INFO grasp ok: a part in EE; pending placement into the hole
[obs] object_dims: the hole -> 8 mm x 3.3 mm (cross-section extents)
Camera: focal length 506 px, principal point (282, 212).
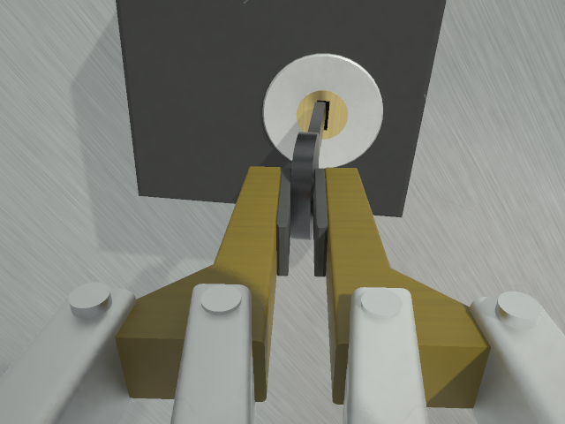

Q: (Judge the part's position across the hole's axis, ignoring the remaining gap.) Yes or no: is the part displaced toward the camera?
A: Yes
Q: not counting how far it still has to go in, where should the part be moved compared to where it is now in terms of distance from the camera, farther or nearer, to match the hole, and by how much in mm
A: farther, 1.1 mm
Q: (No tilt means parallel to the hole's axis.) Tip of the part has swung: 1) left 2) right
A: 2
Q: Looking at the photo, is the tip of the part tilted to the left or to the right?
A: To the right.
